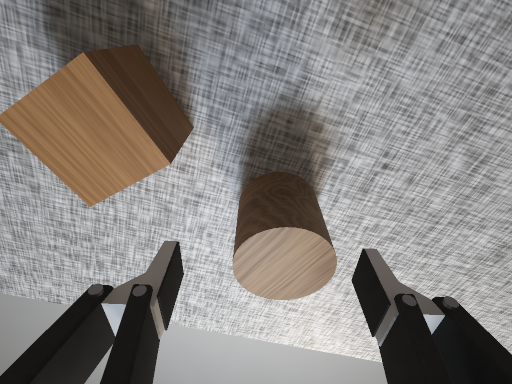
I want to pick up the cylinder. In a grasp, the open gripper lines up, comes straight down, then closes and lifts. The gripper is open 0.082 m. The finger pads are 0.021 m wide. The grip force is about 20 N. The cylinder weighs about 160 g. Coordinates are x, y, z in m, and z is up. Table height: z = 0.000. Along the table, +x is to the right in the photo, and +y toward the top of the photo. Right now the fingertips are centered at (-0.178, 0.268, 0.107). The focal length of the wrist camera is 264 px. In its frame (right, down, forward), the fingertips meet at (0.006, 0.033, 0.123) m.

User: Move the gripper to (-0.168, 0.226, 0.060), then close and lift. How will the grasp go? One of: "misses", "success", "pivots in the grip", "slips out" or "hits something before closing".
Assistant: success

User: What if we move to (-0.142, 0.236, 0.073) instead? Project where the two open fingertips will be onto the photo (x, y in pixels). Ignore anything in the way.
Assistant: (258, 254) and (386, 259)
